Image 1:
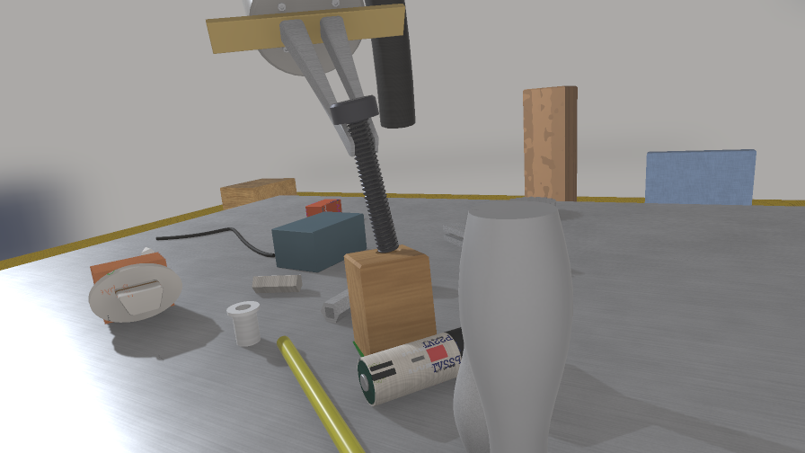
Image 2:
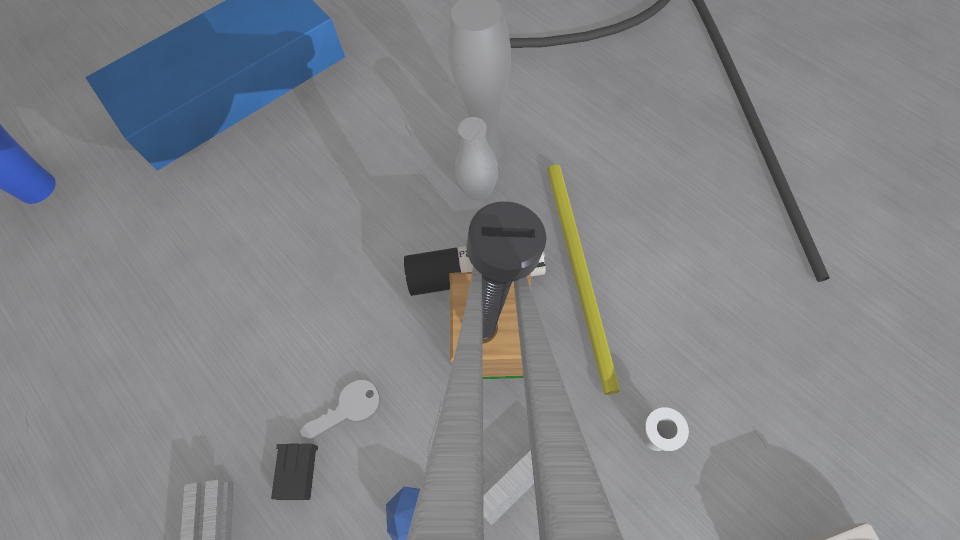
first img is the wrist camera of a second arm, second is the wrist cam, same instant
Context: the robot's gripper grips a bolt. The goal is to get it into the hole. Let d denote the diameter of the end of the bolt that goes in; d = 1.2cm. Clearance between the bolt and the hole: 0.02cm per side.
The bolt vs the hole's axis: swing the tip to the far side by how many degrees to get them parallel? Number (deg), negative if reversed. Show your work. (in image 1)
If it were straight, the bolt would be seen about 80° from end-on
It's seen about 71° from end-on
Its rear end leans 80 - 71 = 9° to the near side, so its tip points to the far side
=> -9
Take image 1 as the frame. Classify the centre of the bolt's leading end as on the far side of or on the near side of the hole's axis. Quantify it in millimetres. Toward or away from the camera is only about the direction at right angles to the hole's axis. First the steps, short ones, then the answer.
Image 1: tip at (388, 248), hole at (388, 251)
Image 2: tip at (480, 326), hole at (480, 327)
Let g be the gap along the axis, d the offset away from image 1's camera, and s the offset to the right in image 1
s ≈ 0.0 mm
In image 1 it looks 1.1 mm out along the axis: 0.98 g + 0.19 d = 1.1
In image 2 it looks 0.3 mm out along the axis: 0.23 g - 0.87 d + 0.44 s = 0.3
Solving: g = 1.1 mm, d = 0.0 mm
=> 0.0 mm
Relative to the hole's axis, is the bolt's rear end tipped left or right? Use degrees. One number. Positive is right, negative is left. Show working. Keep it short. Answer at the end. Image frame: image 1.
Tip at (388, 248)
50 mm back along its center line: (365, 156)
If it were straight, that would be at (377, 153)
The difference has a component of 11.8 px left
At about 1.98 px/mm, that's 11.8 / 1.98 = 6.0 mm
Its rear end leans asin(6.0 / 50) = 7° that way, so its tip points right
=> -7
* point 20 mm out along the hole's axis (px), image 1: (384, 213)
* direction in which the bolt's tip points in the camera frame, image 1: [0.22, 0.93, 0.30]
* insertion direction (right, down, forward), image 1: [0.11, 0.98, 0.14]
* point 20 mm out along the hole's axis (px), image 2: (478, 315)
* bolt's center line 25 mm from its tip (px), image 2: (487, 303)
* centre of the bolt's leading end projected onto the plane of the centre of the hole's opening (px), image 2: (481, 327)
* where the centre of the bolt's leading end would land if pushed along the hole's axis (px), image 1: (388, 251)
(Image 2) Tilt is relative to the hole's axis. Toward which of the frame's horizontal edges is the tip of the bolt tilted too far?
Toward the bottom edge
